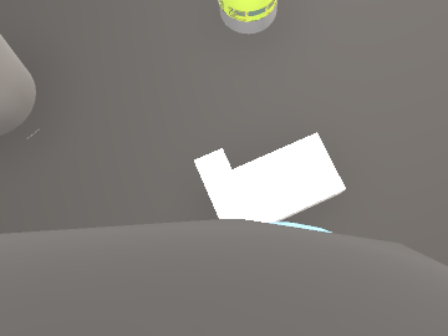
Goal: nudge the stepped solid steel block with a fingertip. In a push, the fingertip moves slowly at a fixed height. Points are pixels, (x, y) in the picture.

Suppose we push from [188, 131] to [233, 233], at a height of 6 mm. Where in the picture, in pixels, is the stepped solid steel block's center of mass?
[258, 191]

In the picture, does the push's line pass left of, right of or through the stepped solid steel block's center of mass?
Left of it

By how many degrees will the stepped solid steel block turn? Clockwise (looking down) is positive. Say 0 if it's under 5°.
-50
